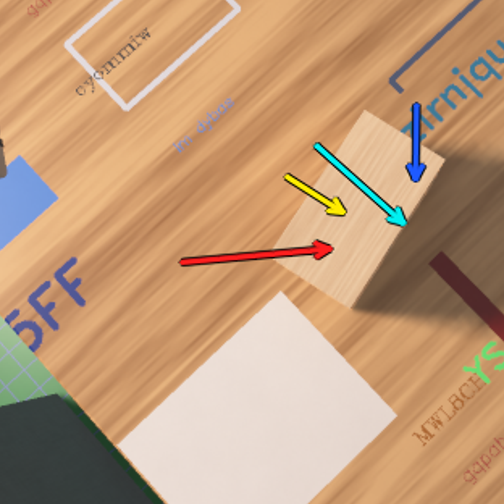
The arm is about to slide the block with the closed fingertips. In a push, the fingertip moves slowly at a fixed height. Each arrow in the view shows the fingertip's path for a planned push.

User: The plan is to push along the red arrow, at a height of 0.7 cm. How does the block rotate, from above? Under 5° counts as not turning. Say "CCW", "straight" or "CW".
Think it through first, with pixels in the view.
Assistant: The push goes from (182, 262) to (329, 248).
In the view, it goes mostly right.
The center of mass is at (357, 216). Projected to the push's height, it's at (357, 222).
The push's line passes below the center of mass.
Pushing right, below the center of mass, turns it counterclockwise.
Answer: CCW
